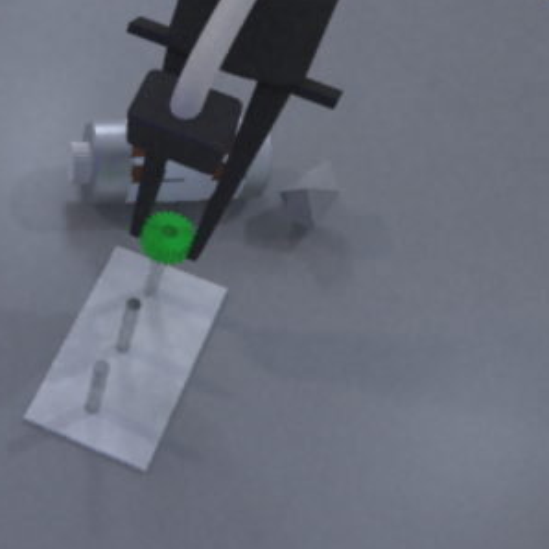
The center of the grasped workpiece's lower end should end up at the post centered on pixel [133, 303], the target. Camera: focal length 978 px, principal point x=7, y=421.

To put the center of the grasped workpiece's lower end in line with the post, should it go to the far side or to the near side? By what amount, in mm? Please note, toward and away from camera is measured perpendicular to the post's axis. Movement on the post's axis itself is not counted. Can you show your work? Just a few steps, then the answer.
Leading end at x=164, y=245, post at x=133, y=303
Gap along the axis ≈ 9.4 mm
Pushed straight on, it lands at x=161, y=254
Its miss has a component of 54.4 px to the far side
Scale that way ≈ 1.29 px/mm
Offset = 54.4 / 1.29 = 42.2 mm
Final answer: Near side, 42.2 mm

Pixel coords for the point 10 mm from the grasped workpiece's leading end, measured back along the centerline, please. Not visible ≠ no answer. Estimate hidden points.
x=168, y=234

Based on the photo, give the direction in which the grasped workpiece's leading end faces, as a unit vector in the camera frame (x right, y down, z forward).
[-0.08, 0.47, 0.88]

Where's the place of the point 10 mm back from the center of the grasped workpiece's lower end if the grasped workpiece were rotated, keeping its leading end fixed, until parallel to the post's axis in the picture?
x=167, y=234
